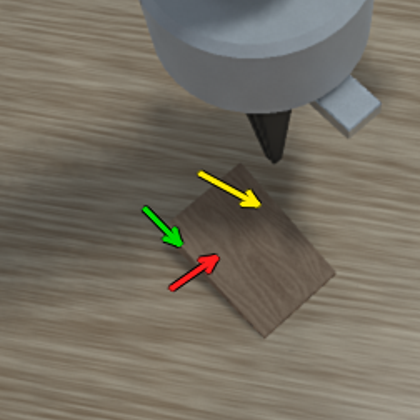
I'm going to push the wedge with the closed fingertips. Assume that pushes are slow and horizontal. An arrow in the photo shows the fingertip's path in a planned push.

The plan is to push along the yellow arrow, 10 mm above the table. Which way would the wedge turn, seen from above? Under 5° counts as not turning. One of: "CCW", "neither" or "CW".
CW
